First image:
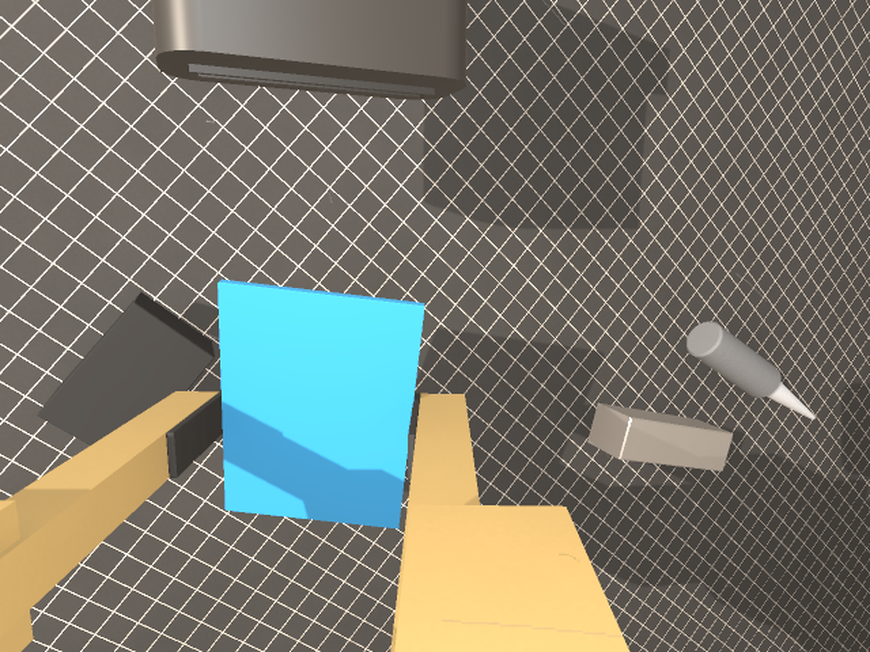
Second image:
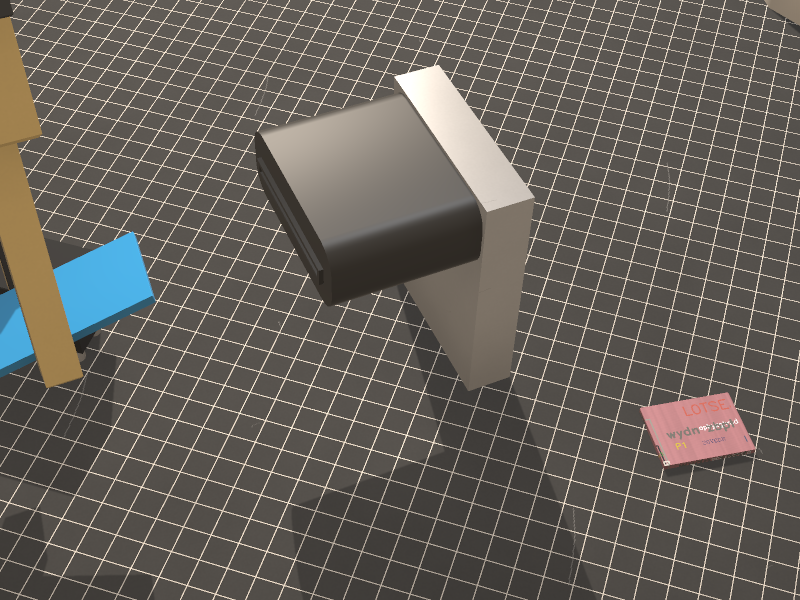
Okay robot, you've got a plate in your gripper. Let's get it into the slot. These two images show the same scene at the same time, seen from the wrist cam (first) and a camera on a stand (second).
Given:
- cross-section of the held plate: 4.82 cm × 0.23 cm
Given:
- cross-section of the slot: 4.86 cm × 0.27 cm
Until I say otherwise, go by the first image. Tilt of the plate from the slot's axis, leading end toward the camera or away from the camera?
toward
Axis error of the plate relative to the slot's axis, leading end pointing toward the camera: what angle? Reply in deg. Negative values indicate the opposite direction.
14
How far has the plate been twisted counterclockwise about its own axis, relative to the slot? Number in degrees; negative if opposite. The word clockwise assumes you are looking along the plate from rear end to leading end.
23
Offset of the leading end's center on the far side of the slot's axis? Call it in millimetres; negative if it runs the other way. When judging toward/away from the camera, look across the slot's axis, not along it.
1
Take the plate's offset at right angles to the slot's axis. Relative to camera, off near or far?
Far
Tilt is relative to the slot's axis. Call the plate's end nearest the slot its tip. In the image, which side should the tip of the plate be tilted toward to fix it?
Left
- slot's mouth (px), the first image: x=318, y=87
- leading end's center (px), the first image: x=322, y=292
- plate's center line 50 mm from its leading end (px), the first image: x=315, y=466
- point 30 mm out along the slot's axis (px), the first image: x=321, y=226
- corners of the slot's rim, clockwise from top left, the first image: x=198, y=74, x=424, y=95, x=419, y=97, x=198, y=77
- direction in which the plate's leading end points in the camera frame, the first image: [0.12, -0.91, -0.40]
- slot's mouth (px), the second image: x=287, y=219
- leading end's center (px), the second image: x=143, y=264
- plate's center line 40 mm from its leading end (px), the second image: x=20, y=324
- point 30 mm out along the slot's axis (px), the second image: x=192, y=247
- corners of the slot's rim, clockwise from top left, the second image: x=259, y=166, x=316, y=270, x=316, y=277, x=259, y=172
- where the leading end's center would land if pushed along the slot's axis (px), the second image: x=287, y=222
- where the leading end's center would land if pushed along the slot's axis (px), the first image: x=317, y=88
